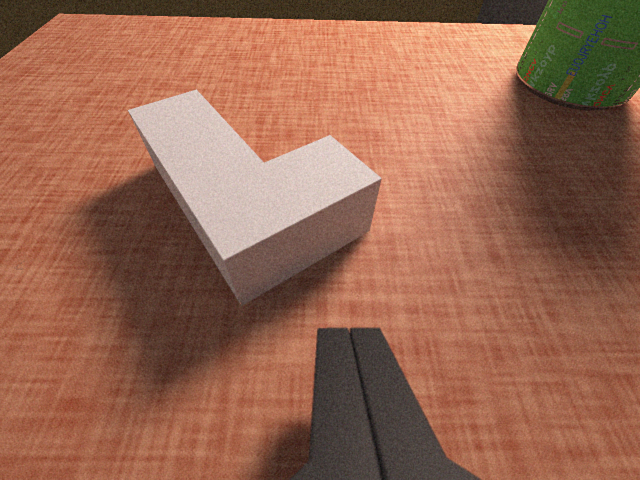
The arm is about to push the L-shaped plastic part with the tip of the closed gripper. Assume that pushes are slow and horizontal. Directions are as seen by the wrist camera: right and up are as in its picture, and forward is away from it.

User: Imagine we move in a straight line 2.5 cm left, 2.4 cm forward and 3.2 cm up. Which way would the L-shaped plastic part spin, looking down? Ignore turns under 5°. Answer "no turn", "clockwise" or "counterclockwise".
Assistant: no turn
